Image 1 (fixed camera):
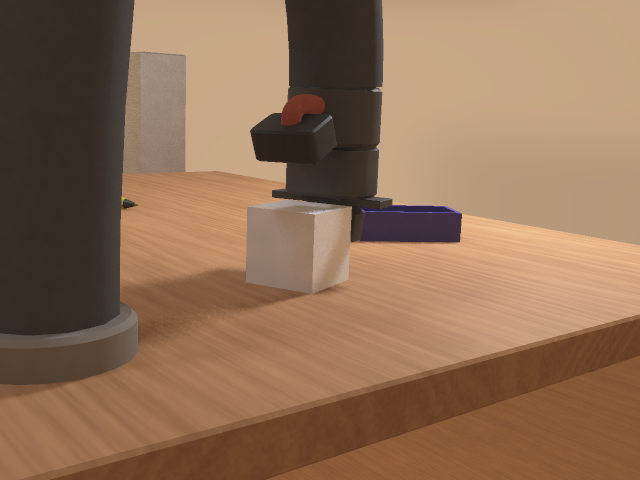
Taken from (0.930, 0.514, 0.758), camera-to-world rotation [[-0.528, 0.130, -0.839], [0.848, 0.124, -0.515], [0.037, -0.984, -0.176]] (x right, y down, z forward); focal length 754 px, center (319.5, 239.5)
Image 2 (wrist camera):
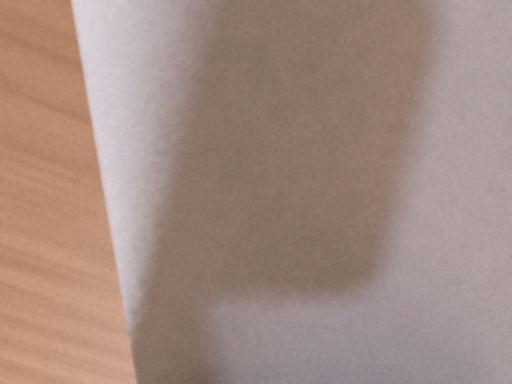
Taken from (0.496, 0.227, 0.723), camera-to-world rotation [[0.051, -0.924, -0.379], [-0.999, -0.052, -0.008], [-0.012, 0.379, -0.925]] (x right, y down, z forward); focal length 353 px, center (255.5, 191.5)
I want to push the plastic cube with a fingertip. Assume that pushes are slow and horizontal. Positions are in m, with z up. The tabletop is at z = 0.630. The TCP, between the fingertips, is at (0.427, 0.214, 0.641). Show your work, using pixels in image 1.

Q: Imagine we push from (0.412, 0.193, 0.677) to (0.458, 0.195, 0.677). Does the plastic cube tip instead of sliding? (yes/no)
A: Center of mass: (299, 244)
Path: (317, 207) to (287, 213)
The push is 0.047 m up, and the edge of the base is 0.032 m past the center of mass.
Tipping takes table friction over about 0.7, and most tables have less.
Answer: no
